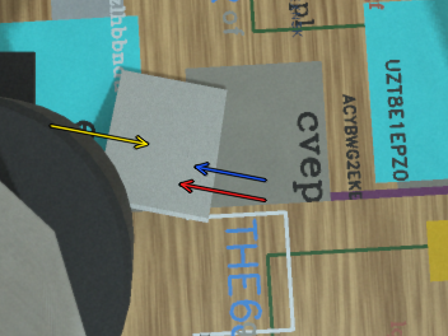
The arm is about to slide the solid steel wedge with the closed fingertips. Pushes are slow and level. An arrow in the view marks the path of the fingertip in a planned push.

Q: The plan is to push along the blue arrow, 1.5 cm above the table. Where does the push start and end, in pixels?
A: From [265, 180] to [196, 167]

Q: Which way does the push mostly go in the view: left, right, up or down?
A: left

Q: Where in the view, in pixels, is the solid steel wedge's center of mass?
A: [159, 160]

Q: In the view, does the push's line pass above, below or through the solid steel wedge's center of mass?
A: Through it

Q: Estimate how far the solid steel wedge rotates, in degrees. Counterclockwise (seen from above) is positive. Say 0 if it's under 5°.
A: 0
